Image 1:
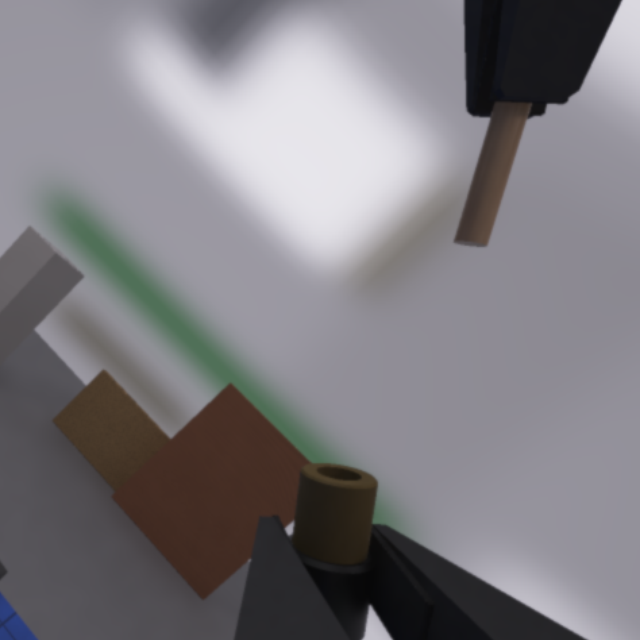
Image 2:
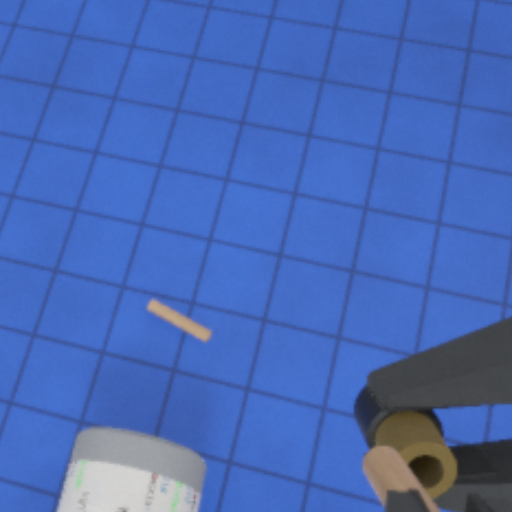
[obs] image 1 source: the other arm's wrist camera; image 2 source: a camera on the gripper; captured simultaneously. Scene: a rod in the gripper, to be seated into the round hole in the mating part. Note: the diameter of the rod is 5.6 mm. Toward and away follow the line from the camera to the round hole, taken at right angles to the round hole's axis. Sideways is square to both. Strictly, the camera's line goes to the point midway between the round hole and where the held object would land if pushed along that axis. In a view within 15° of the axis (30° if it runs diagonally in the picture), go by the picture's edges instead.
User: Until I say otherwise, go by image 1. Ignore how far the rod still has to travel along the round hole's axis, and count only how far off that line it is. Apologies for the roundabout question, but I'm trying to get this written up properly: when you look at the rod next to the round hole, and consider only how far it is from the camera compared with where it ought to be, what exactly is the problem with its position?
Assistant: It's too far from the camera

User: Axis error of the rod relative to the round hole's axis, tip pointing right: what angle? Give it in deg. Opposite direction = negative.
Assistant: -6.8

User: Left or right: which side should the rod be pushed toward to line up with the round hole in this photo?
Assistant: left

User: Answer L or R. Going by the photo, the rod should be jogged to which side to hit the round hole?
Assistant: L

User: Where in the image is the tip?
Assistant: (470, 244)

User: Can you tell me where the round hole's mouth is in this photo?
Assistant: (338, 473)

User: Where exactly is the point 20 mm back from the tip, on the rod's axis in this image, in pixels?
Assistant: (504, 132)

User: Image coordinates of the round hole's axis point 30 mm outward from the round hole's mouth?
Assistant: (363, 298)

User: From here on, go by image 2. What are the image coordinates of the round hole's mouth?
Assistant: (424, 472)

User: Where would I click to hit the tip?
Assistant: (382, 464)

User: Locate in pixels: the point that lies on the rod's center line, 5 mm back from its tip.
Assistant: (391, 478)

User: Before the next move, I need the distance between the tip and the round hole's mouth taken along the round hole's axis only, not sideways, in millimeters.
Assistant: 41.2 mm

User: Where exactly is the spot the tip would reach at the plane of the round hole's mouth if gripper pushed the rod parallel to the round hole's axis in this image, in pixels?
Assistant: (330, 353)

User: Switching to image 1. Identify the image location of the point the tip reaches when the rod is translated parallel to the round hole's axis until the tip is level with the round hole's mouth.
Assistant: (434, 454)
